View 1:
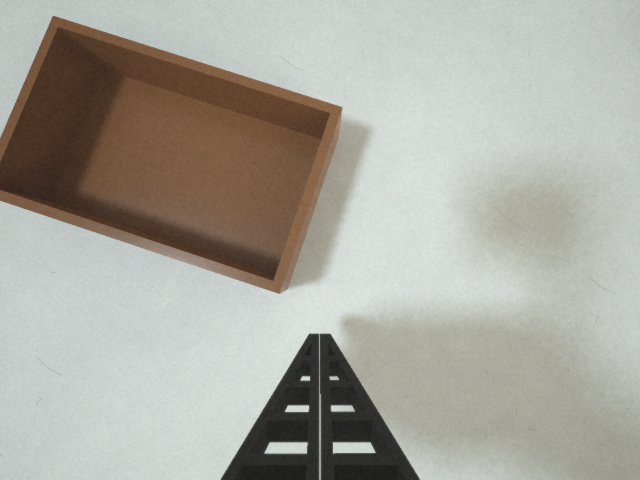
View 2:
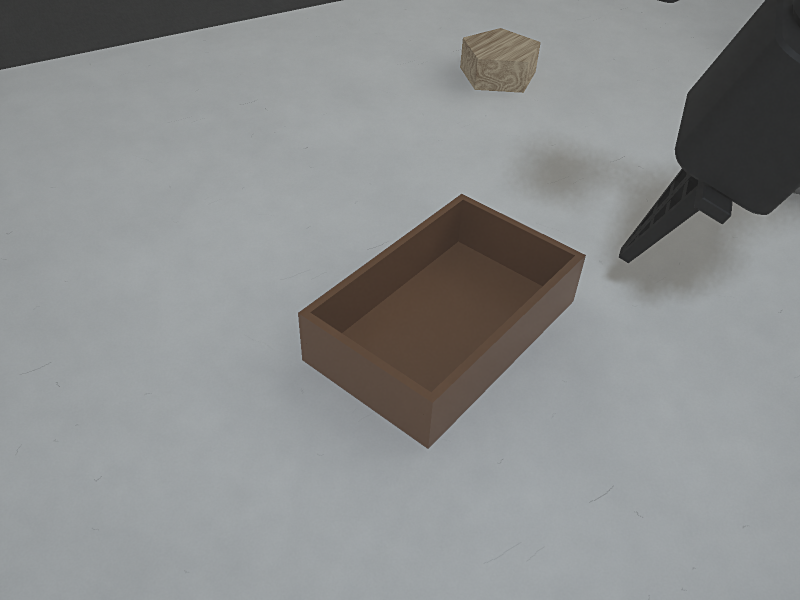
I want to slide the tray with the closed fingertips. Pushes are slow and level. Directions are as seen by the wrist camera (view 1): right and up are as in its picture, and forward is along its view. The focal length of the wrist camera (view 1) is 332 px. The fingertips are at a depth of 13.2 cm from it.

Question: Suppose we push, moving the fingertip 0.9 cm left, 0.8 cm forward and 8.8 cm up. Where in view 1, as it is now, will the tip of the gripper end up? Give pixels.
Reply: [297, 125]

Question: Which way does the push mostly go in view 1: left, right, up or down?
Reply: up

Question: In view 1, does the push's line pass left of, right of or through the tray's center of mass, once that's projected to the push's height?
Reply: Right of it

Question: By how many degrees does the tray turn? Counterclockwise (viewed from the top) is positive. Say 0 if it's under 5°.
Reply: 17

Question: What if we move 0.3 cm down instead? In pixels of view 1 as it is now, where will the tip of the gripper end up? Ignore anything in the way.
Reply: [319, 347]

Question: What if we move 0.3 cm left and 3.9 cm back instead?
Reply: [308, 381]

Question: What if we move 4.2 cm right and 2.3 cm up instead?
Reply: [424, 283]

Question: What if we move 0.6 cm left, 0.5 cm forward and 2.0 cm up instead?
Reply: [305, 288]

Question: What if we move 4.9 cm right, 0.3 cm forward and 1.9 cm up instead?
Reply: [439, 291]

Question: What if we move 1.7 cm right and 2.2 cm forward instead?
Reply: [356, 325]

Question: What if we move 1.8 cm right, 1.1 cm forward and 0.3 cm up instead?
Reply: [362, 325]
